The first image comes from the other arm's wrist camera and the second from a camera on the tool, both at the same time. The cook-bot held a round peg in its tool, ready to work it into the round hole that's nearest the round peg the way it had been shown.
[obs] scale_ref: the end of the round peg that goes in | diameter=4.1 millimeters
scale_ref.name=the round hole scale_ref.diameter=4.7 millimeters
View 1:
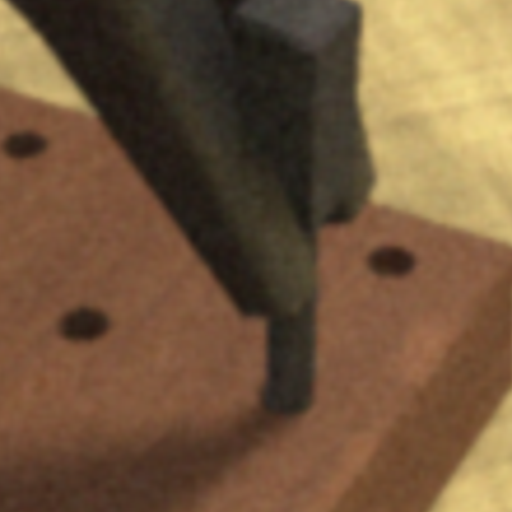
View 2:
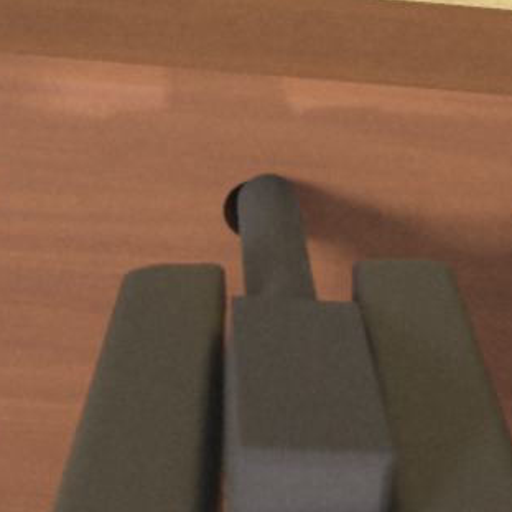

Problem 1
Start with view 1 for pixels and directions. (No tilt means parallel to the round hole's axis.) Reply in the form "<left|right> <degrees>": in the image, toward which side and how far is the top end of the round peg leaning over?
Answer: right 4

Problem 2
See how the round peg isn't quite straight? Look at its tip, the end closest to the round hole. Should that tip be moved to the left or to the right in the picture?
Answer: Right

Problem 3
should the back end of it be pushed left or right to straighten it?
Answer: left

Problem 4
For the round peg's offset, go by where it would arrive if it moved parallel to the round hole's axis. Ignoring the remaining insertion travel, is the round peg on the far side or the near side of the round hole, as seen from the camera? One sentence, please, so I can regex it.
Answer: It is on the near side.

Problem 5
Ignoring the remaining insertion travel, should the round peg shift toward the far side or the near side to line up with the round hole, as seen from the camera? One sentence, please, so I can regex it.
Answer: It should shift toward the far side.

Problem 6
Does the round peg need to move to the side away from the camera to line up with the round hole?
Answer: Yes

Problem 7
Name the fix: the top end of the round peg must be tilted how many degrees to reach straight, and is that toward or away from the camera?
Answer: 6 degrees away from the camera
